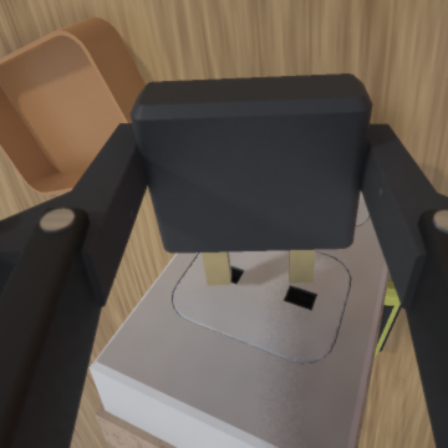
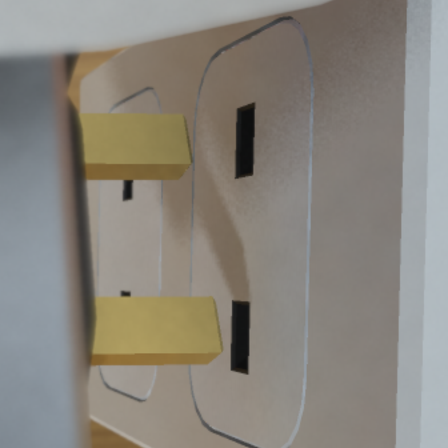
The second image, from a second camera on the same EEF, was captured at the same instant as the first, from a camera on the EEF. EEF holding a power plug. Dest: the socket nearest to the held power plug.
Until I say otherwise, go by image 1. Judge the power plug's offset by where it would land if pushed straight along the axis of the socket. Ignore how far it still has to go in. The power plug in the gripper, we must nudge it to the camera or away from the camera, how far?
Away from the camera, 2.9 mm.
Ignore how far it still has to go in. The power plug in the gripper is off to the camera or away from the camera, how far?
To the camera, 2.9 mm.
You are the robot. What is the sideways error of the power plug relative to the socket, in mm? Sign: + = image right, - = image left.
-0.9 mm
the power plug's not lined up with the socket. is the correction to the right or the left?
to the right
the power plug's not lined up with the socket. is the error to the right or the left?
to the left
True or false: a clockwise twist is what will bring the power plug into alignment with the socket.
True
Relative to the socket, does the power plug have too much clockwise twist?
No.
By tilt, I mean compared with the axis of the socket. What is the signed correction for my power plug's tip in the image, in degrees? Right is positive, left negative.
-3°
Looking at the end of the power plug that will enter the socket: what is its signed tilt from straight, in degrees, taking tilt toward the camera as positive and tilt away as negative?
-3°
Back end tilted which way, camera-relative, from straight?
Toward the camera.
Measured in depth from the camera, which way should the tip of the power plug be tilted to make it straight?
Toward the camera
